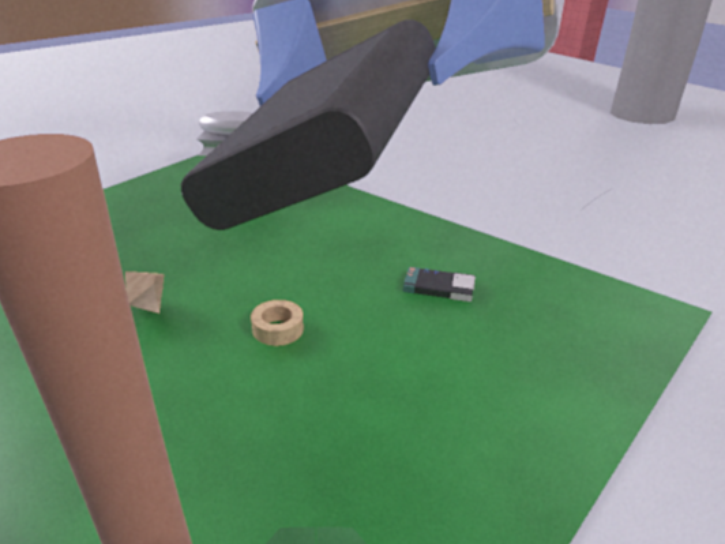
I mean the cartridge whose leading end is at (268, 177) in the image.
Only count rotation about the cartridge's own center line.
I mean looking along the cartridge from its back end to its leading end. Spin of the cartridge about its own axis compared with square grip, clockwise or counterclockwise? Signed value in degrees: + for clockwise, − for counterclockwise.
14
